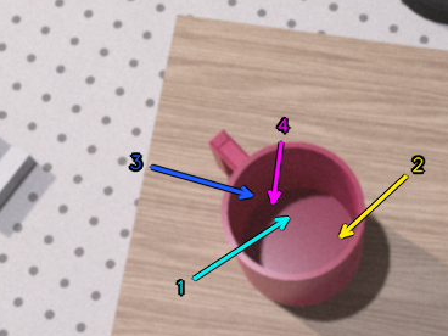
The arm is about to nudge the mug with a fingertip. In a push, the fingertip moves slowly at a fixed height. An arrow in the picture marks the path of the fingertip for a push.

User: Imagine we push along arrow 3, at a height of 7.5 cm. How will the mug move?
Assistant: It slides along with almost no turn.
